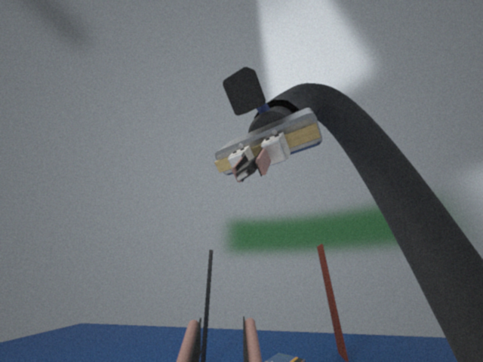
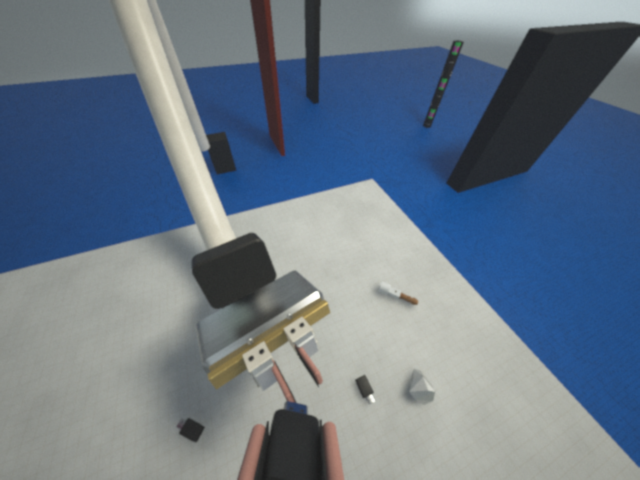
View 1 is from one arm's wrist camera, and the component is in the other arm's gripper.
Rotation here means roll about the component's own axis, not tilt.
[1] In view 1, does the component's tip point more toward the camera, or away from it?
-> Toward
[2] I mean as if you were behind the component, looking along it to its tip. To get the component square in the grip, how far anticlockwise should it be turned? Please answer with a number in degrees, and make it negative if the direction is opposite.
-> 14
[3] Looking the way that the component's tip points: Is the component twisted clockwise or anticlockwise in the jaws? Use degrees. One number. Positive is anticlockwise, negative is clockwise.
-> -14
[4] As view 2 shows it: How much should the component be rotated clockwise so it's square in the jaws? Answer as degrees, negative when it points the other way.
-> -14
